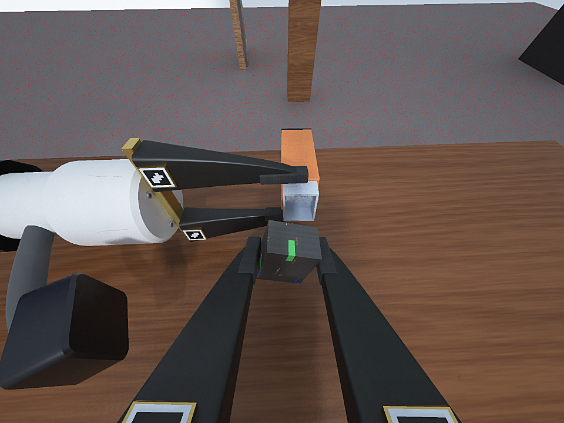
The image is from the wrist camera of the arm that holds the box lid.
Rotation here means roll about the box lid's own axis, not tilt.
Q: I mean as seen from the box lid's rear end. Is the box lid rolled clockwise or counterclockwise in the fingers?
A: Clockwise

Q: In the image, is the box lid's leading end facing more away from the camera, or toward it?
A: Away

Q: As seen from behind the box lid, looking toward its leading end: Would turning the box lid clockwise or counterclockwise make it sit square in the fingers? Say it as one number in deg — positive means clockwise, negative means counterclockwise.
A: -15
